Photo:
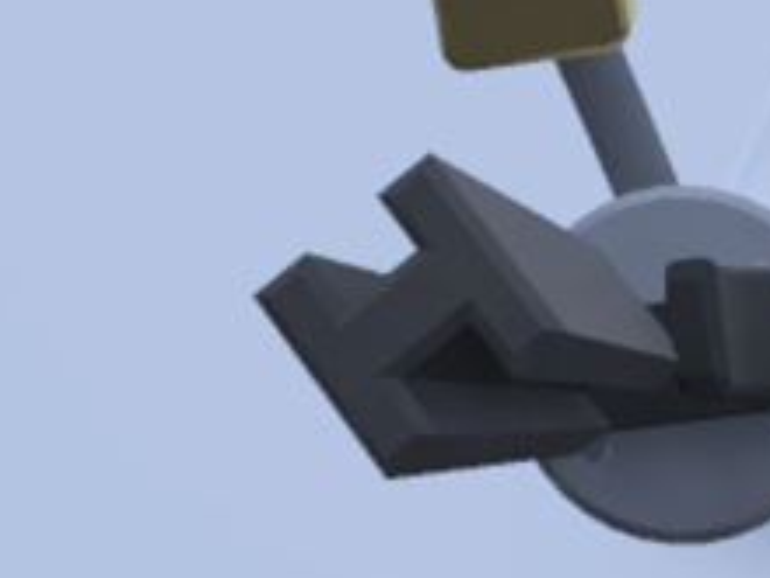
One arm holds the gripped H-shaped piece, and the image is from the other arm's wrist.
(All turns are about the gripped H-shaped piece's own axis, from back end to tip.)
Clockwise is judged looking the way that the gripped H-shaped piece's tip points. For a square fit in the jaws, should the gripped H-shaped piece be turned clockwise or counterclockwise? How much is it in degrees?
Counterclockwise, 31°
